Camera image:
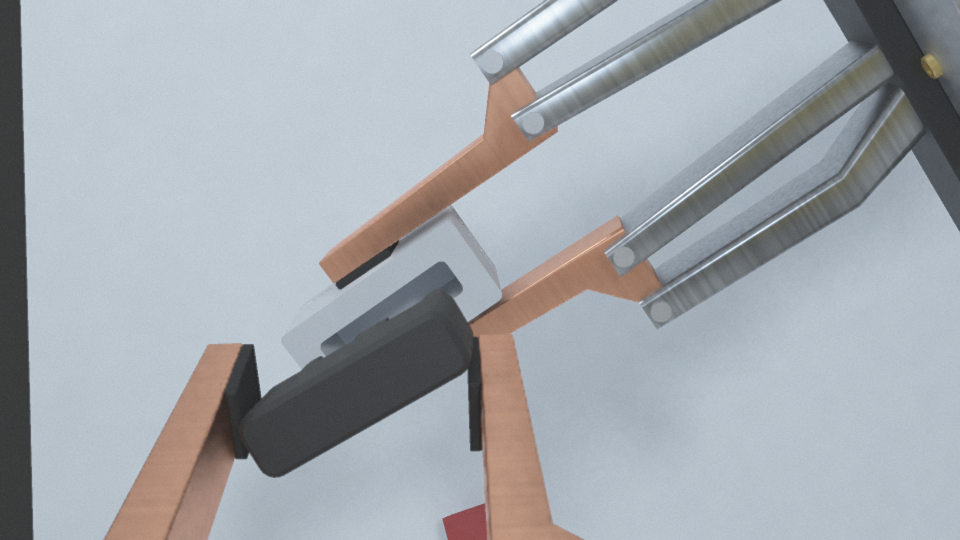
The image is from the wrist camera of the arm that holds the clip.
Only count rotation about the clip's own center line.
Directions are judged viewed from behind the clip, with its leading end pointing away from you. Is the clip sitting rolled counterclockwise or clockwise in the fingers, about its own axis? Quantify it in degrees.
Counterclockwise, 29°
